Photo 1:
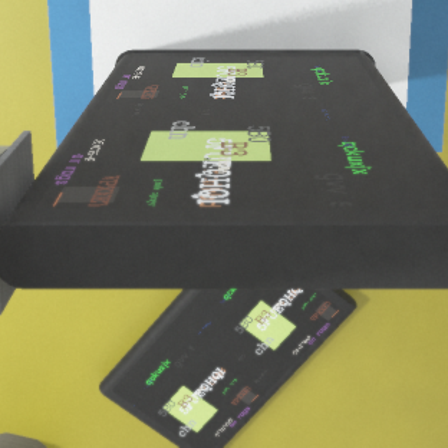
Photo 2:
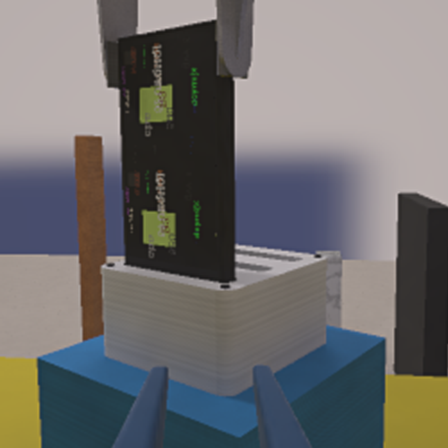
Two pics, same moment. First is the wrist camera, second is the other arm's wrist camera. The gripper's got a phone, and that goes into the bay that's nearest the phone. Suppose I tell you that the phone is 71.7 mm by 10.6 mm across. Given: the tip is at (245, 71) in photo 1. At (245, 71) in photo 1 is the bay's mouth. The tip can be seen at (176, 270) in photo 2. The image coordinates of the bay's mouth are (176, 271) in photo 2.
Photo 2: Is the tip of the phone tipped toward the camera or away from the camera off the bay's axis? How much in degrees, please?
0 deg
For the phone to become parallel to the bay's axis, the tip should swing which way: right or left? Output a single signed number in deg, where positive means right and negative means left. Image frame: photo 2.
0
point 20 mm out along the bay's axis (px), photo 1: (245, 88)
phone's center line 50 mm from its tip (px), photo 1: (245, 121)
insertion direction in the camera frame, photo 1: [0.00, -0.26, 0.96]
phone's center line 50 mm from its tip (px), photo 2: (174, 172)
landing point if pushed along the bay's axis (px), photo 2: (176, 271)
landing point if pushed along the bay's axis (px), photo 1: (245, 71)
